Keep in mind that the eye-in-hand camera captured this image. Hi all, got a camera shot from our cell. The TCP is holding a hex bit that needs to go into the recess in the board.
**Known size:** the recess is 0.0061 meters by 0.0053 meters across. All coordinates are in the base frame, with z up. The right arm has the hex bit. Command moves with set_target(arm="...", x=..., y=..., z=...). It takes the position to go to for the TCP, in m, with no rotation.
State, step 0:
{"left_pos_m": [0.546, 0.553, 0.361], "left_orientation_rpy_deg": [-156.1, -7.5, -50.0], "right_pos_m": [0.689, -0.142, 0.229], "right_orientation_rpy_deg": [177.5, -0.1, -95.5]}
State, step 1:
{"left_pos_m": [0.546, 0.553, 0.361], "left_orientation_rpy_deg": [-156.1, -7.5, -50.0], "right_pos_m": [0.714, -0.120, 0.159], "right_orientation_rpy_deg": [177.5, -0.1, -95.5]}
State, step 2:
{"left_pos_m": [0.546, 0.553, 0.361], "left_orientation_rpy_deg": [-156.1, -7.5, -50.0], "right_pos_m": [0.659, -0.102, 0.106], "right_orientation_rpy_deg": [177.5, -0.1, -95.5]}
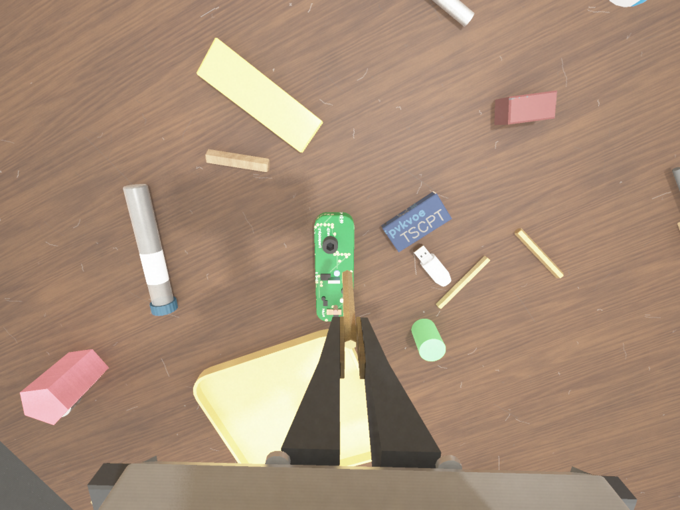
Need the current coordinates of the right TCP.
[0.659, -0.102, 0.106]
